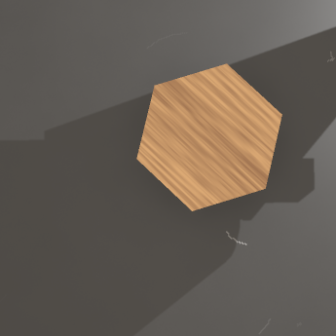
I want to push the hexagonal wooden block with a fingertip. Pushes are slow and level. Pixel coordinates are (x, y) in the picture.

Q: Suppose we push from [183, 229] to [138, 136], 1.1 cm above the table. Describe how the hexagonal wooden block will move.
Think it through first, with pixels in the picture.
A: In the picture, it goes mostly up.
The center of mass is at [210, 138].
The push's line passes left of the center of mass.
Pushing up, left of the center of mass, turns it clockwise.
Answer: It slides, and turns clockwise by about 45° (seen from above).
